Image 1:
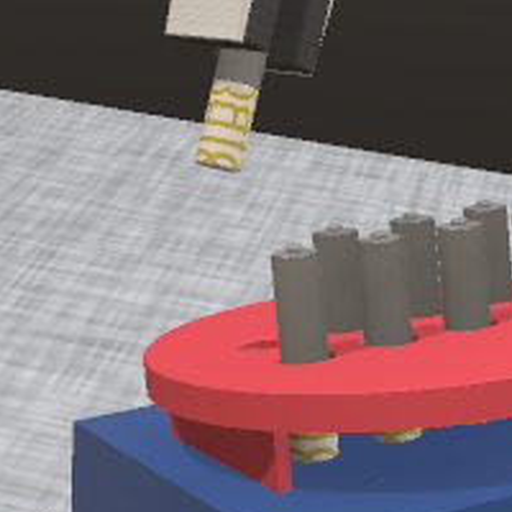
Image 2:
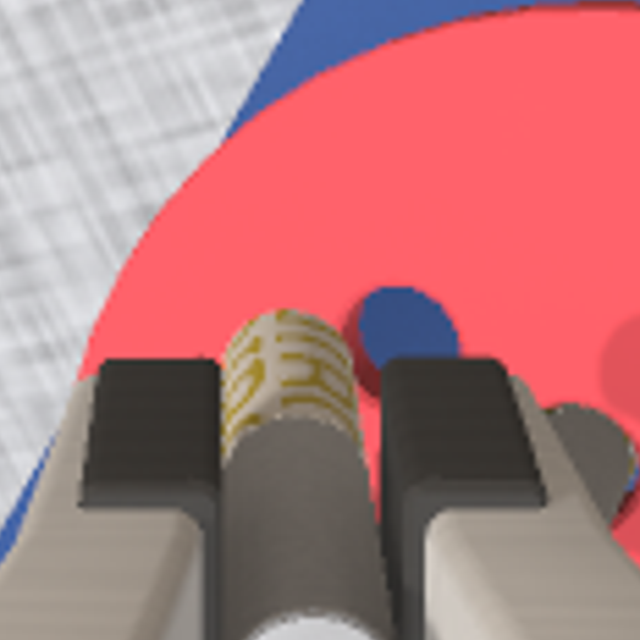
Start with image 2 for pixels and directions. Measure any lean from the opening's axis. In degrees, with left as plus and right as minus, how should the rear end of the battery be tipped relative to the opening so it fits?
+19.1°
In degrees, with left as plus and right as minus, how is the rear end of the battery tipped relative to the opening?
-19.1°
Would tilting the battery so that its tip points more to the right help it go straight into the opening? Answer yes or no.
yes
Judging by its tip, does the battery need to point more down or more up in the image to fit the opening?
down
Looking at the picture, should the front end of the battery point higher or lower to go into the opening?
lower
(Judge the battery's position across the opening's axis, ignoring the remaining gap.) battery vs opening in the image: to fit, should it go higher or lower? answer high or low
low
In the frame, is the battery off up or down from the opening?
up
